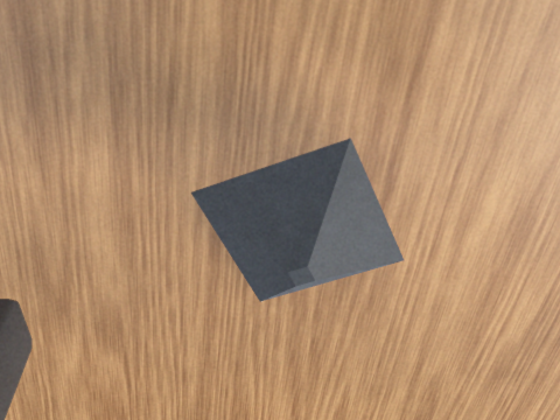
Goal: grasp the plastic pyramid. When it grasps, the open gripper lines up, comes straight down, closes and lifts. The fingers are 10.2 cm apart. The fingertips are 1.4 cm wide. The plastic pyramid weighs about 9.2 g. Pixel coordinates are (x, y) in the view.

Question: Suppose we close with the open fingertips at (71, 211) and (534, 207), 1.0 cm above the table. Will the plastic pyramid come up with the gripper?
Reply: No
